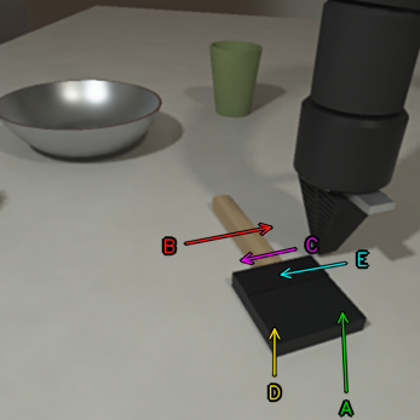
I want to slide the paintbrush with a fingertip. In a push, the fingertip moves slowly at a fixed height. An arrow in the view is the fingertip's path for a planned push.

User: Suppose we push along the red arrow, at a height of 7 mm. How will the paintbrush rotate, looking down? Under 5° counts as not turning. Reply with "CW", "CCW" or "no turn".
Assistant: CW
